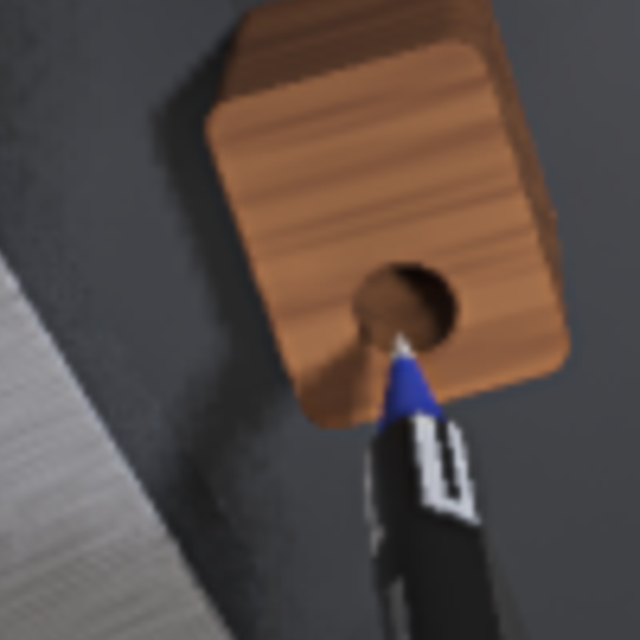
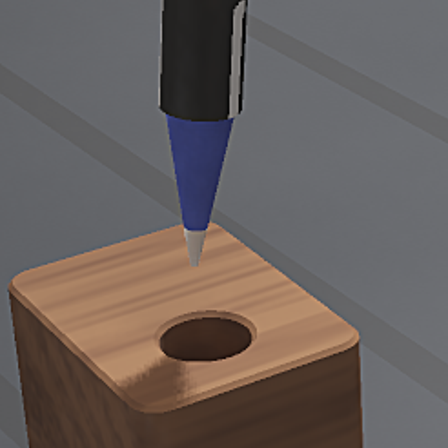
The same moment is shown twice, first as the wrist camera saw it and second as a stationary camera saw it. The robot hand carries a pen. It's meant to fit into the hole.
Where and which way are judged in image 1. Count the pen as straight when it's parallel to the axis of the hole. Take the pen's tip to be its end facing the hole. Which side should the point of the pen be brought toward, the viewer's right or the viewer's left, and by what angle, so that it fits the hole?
The viewer's right, 6°

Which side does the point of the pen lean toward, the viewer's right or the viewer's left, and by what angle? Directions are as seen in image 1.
The viewer's left, 6°

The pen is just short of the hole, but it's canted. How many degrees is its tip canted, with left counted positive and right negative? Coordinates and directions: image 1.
+6°

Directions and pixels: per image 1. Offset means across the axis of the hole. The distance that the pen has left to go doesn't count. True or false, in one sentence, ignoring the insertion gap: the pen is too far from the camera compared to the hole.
False, it is not too far from the camera.

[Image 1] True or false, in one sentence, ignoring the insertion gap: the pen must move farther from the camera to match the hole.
True, it must move farther from the camera.

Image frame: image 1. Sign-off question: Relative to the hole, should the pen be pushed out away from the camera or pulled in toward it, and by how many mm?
Out away from the camera, 2.1 mm
